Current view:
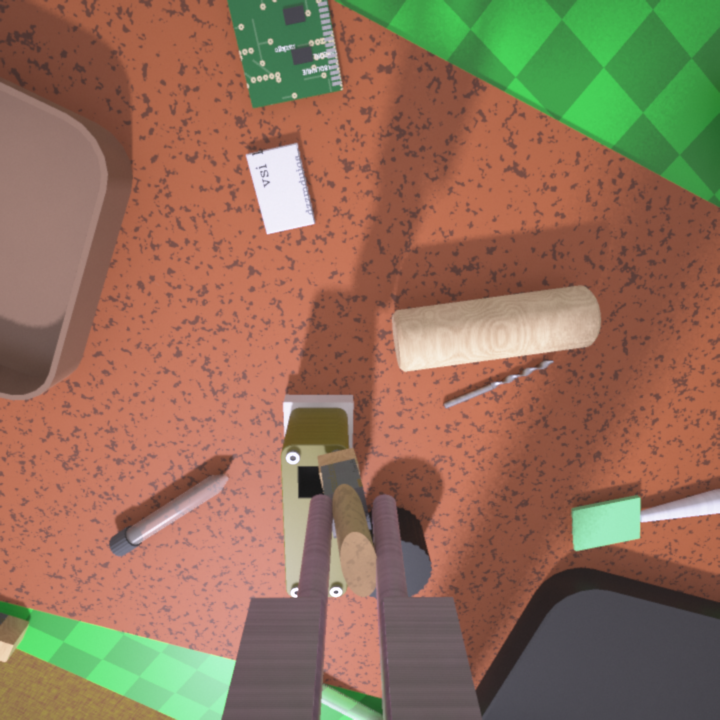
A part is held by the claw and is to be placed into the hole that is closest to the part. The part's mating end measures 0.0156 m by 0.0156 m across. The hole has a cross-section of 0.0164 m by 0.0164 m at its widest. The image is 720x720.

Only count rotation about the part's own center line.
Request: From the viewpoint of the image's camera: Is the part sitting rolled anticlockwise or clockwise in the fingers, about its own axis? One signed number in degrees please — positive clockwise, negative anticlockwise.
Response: -10.6

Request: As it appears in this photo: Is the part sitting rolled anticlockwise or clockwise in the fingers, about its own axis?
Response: anticlockwise

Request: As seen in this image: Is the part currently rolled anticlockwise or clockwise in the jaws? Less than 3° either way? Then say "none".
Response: anticlockwise
